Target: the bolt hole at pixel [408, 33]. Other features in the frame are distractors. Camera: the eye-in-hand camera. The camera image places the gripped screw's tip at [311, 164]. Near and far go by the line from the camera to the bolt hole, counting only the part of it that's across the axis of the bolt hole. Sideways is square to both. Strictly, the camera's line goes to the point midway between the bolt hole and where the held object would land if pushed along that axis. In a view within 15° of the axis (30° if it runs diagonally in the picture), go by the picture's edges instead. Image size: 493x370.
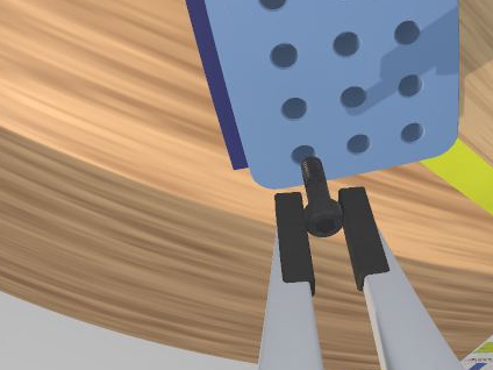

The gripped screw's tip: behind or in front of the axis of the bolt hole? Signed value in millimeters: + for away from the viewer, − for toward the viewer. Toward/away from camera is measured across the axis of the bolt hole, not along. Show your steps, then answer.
Tip at [311, 164], bolt hole at [408, 33]
Gap along the axis ≈ 12.2 mm
Pushed straight in, it lands at [306, 138]
Its miss has a component of 59.7 px away from the viewer
Scale that way ≈ 2.97 px/mm
Offset = 59.7 / 2.97 = 20.1 mm
Final answer: 20.1
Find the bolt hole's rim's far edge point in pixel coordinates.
[411, 44]
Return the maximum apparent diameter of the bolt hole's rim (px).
26 px
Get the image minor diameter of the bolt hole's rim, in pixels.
23 px
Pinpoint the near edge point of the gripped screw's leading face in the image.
[307, 156]
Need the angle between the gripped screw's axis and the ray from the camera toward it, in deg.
39°
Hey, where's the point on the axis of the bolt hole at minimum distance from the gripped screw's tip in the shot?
[422, 52]
